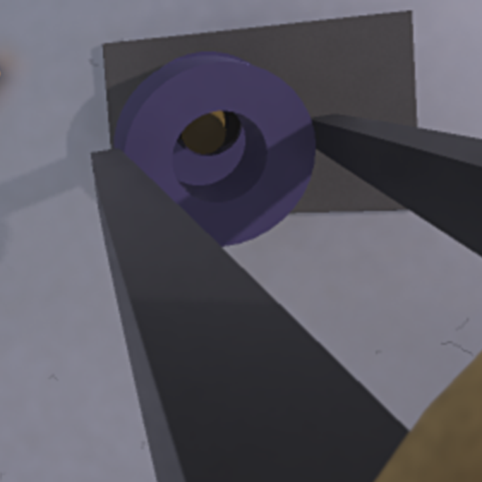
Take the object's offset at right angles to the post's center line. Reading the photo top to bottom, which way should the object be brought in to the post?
Toward the top
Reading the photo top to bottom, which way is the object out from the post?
Toward the bottom
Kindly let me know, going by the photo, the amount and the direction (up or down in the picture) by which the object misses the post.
Down, 2 mm
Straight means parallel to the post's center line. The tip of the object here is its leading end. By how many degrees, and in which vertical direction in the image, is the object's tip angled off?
6.6° up
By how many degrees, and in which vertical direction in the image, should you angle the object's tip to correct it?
6.6° down
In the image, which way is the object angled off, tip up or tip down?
Tip up
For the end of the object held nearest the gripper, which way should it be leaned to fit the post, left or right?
left
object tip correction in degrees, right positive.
18.2
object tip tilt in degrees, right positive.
-18.2
